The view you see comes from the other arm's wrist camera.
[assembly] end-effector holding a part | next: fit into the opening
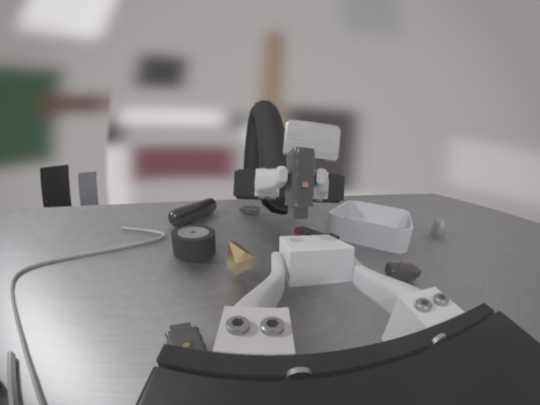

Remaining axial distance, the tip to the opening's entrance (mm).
10.7 mm
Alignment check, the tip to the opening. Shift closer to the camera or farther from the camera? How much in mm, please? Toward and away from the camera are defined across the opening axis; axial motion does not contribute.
Hard to tell from this view: somewhere between 4.0 mm closer and 7.0 mm farther. A closer look or another angle would help.
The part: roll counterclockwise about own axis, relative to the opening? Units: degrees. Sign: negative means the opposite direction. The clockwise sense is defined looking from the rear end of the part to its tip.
3
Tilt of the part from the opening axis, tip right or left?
Left
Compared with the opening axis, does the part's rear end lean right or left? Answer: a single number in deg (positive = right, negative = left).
2
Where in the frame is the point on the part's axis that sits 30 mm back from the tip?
(299, 158)
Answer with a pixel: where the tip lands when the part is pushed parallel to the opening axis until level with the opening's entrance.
(297, 239)
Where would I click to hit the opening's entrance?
(297, 239)
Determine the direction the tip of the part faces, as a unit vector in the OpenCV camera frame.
[-0.04, 1.00, 0.02]
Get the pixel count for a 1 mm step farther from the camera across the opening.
0.4
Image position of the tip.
(297, 218)
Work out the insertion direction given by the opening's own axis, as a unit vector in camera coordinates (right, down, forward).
[0.00, 1.00, 0.02]
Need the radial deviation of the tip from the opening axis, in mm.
1.7 mm
